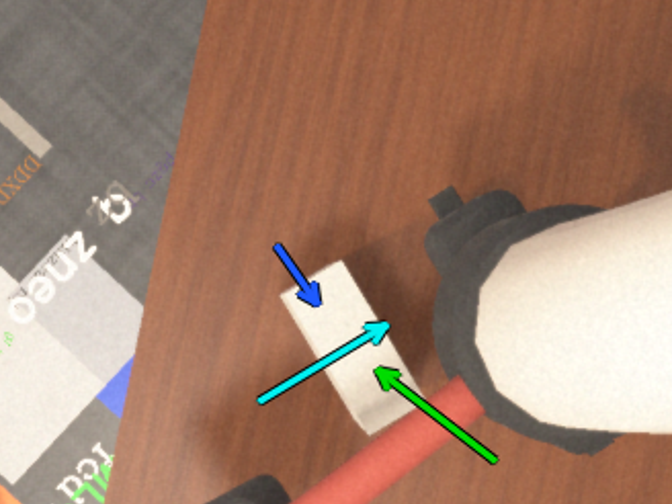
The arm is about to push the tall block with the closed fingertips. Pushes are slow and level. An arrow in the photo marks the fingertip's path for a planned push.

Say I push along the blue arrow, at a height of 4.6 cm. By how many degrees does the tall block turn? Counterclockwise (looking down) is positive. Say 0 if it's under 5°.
0
